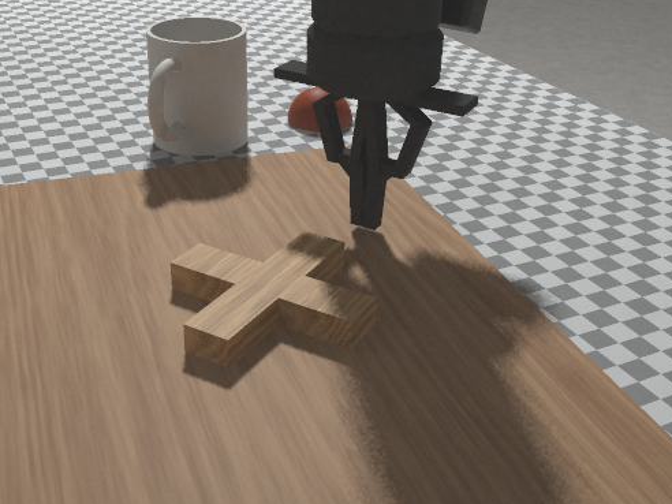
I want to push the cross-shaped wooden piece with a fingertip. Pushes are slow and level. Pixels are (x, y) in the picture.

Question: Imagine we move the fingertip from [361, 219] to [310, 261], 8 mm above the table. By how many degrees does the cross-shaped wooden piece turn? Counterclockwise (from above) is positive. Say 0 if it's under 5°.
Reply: 0
